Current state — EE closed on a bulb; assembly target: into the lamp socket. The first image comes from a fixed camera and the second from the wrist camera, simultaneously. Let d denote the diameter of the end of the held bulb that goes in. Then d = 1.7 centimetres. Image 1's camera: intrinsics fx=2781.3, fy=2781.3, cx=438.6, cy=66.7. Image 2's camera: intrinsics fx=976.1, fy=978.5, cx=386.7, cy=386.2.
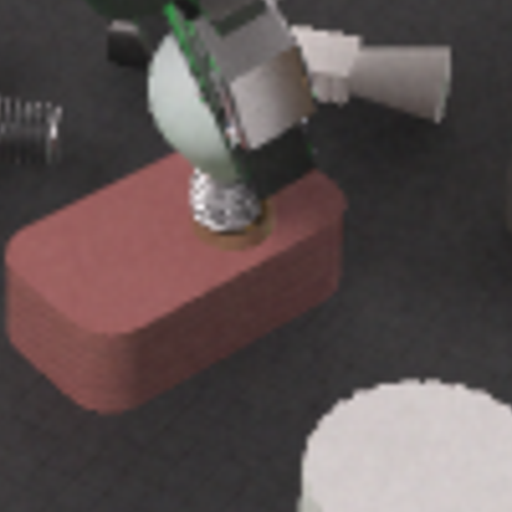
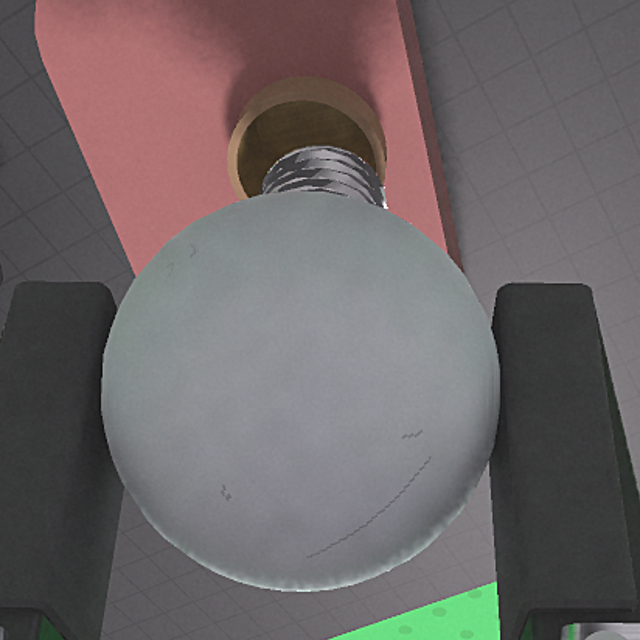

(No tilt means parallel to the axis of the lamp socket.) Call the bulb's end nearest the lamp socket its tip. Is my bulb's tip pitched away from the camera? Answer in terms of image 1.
Yes.
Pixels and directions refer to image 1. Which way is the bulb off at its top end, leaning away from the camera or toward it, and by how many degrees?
Toward the camera, 2°
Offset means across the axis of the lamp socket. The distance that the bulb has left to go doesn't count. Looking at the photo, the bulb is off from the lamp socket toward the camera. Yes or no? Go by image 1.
Yes
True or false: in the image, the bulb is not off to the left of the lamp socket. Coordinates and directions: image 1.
False
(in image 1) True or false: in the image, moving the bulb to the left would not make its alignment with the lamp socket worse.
False
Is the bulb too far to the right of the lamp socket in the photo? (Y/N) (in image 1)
N
